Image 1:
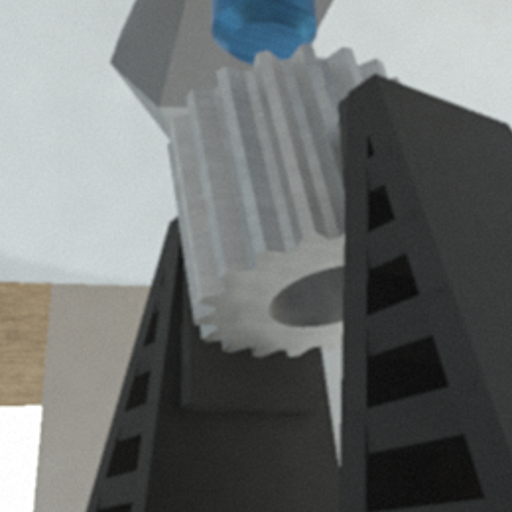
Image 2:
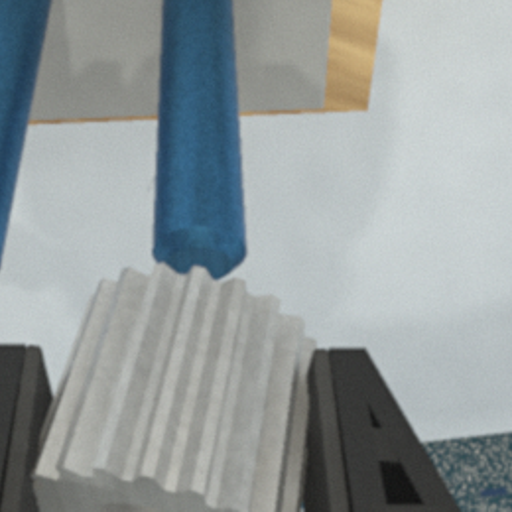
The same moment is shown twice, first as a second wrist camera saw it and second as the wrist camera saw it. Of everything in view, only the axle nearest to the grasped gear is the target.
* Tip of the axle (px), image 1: [265, 44]
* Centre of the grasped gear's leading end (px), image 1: [289, 130]
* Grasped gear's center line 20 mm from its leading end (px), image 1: [332, 295]
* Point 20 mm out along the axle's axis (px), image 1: [270, 210]
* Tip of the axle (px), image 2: [199, 265]
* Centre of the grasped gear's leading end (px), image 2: [200, 334]
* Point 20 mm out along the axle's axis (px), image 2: [201, 437]
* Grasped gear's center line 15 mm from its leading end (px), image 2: [167, 474]
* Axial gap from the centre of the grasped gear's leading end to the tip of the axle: 10 mm
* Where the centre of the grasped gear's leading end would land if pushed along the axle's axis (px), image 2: [199, 253]
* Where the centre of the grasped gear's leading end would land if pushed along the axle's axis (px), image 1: [285, 52]

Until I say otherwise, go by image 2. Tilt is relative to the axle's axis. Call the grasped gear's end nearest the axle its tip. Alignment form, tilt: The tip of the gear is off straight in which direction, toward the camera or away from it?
The tip is off straight by 3.2° away from the camera.

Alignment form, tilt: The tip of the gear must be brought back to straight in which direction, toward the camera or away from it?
The tip must be brought back 3.2° toward the camera.

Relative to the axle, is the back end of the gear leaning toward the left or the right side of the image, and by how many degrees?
Toward the left side, 12.7 degrees

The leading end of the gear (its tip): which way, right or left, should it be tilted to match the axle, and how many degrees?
Left, 12.7°

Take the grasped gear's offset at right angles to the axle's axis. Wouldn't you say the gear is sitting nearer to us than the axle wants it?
Yes

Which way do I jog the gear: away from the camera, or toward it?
away
